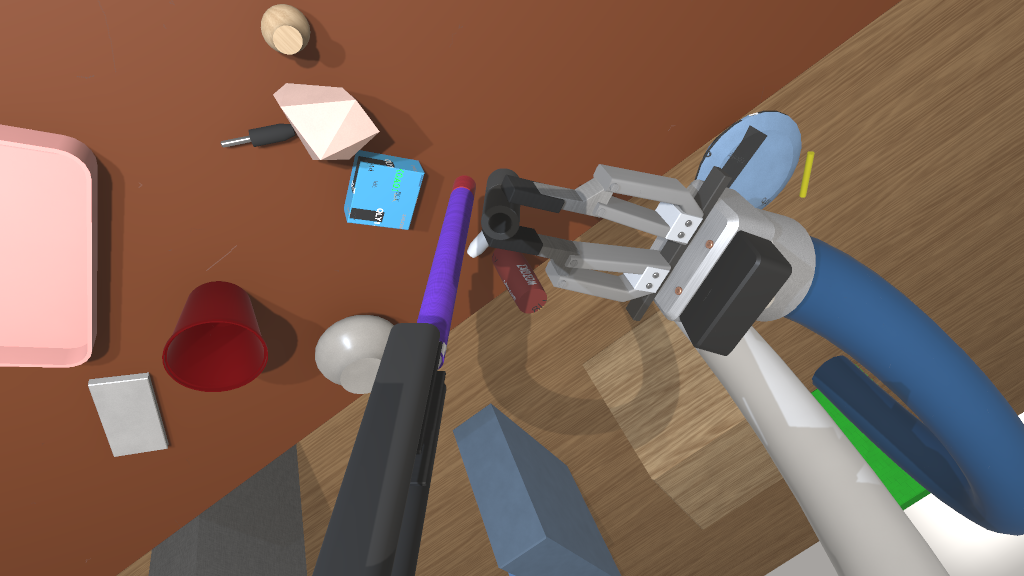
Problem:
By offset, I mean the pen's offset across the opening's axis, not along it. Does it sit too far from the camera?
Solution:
No.
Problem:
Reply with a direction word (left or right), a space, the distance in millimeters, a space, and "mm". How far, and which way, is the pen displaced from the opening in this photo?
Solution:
left 20 mm
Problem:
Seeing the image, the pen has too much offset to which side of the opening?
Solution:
The left
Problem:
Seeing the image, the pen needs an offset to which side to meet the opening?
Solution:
The right
